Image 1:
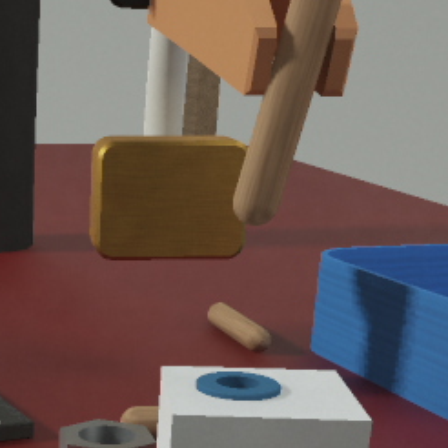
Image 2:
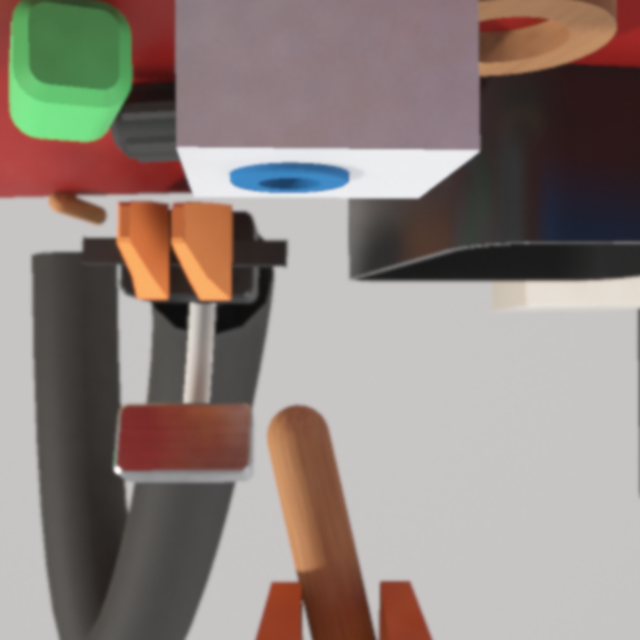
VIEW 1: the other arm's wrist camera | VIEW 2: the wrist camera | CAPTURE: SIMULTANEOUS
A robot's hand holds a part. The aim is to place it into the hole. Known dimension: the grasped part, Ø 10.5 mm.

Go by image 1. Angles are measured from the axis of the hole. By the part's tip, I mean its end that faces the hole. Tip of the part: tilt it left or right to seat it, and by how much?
Right by 12°
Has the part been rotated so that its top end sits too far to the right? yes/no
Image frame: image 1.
yes
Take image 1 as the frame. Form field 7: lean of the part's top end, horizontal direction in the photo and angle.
Right, 12°
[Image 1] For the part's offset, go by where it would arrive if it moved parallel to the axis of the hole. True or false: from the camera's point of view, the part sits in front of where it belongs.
False
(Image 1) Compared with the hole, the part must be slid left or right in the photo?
Right
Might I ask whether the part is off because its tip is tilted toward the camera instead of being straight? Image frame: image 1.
Yes
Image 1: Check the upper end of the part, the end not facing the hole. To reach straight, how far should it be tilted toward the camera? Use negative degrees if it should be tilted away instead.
3°
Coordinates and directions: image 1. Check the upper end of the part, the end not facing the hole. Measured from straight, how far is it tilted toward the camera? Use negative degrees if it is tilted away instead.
-3°
